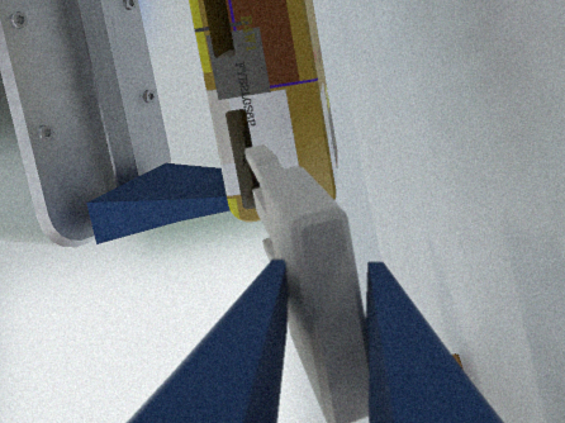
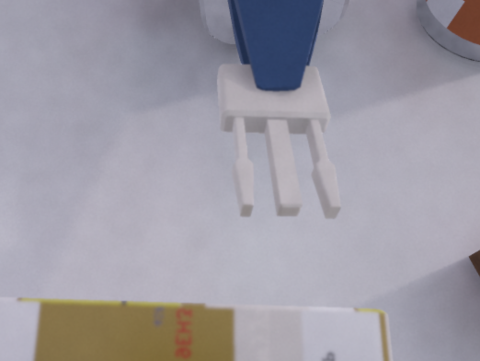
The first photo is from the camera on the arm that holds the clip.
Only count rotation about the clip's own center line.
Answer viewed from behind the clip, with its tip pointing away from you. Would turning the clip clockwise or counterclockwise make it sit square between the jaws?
clockwise
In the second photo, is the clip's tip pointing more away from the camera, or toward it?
toward
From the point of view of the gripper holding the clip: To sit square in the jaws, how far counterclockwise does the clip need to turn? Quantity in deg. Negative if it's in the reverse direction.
-11
